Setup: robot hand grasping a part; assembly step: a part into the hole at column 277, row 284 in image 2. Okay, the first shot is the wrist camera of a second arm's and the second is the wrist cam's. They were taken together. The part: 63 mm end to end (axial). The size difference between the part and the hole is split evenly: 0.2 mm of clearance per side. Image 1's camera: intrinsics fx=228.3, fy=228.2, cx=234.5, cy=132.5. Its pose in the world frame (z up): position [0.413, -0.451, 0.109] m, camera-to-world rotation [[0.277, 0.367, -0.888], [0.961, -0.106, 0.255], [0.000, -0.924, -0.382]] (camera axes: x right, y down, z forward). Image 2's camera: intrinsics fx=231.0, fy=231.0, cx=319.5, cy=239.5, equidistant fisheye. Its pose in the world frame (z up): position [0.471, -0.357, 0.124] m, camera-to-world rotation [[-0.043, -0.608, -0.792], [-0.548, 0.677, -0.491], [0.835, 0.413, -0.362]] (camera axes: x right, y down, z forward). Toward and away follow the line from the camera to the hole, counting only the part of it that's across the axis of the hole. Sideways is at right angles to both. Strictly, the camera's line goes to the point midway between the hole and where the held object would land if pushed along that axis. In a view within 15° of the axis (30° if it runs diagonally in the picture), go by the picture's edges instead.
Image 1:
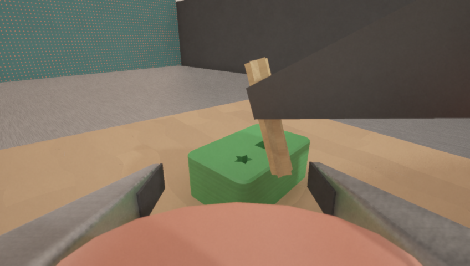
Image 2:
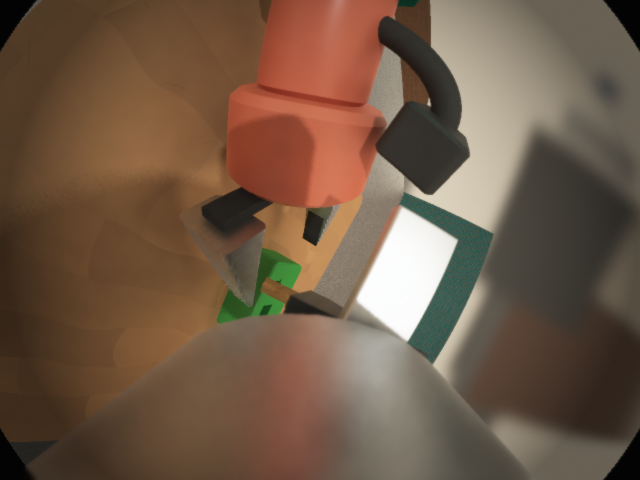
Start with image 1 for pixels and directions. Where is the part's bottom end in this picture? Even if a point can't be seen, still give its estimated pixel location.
(282, 173)
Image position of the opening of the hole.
(243, 159)
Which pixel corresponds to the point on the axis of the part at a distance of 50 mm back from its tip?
(262, 85)
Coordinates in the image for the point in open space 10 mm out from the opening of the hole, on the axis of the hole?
(243, 145)
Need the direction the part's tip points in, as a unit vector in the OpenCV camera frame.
[0.26, 0.95, 0.17]
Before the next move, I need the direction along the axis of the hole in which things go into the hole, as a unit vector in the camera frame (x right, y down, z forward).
[0.00, 0.92, 0.38]
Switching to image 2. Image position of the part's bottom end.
(264, 283)
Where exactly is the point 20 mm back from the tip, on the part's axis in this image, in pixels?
(287, 295)
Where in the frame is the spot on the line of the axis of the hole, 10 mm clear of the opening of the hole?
(286, 290)
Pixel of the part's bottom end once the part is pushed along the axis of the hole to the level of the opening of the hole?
(259, 281)
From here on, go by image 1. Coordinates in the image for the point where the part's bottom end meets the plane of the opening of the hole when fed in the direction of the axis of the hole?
(282, 179)
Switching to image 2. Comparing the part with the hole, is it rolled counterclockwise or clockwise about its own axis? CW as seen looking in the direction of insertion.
Counterclockwise
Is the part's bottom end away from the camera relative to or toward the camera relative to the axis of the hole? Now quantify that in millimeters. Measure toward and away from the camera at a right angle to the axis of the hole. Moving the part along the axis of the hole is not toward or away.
Toward, 31.8 mm
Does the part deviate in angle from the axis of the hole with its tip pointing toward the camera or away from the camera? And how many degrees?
Toward, 18°
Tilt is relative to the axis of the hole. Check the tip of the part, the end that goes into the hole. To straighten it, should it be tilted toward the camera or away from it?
Away from it
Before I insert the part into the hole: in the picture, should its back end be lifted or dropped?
Dropped
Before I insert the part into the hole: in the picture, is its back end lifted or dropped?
Lifted
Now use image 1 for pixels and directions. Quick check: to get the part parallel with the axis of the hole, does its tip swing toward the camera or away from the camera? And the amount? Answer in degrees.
Away, 10°
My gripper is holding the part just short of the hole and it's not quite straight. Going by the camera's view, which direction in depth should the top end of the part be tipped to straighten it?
Toward the camera
